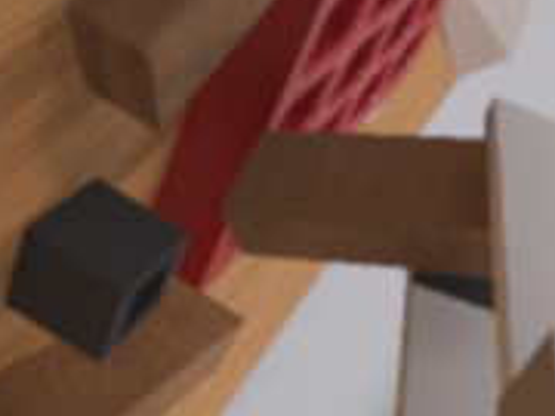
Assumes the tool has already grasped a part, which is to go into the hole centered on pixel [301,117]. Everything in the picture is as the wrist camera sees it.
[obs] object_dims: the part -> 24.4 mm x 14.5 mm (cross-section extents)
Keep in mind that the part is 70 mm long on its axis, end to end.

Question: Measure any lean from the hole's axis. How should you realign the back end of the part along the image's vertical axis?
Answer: Tilt it down
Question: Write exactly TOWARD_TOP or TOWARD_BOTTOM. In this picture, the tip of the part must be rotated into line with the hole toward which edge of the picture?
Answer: TOWARD_TOP
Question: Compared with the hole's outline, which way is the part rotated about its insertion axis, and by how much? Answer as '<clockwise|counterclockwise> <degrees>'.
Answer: counterclockwise 20
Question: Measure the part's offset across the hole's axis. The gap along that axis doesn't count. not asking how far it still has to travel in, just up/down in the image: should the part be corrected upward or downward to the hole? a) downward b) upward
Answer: b
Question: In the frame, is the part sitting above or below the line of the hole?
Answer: Below
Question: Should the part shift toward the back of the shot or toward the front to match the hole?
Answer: Toward the back
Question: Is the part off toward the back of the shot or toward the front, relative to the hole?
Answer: Toward the front
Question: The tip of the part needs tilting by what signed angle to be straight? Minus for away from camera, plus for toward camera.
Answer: +20°
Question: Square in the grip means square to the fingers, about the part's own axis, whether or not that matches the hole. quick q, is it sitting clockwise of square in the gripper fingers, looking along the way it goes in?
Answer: no
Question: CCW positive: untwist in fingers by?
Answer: -20°
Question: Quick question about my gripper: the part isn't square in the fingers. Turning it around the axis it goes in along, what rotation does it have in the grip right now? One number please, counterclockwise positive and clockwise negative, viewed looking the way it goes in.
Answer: 20°
